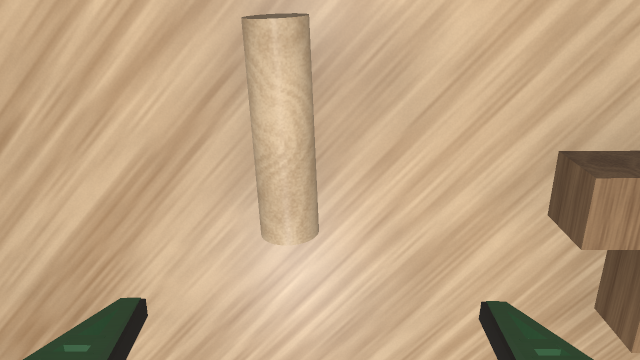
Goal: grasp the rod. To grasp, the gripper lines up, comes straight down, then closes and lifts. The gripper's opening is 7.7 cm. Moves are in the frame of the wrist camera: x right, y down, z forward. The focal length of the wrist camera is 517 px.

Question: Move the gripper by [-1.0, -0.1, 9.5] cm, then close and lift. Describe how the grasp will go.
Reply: The fingers miss it, and close on air.

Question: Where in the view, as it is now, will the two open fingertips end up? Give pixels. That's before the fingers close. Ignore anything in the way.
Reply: [198, 247] and [384, 249]

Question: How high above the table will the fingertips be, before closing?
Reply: 1.4 cm

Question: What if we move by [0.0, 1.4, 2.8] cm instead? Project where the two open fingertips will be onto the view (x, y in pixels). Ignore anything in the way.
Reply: [179, 332] and [449, 335]

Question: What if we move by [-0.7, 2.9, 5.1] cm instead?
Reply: [177, 357] and [410, 359]

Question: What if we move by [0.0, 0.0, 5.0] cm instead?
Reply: [198, 269] and [432, 271]

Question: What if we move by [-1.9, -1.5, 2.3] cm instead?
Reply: [106, 232] and [384, 235]

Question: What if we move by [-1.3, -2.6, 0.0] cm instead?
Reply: [91, 195] and [424, 199]

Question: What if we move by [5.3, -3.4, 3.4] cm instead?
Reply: [365, 163] and [623, 166]

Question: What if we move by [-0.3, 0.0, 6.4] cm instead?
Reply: [198, 262] and [414, 264]
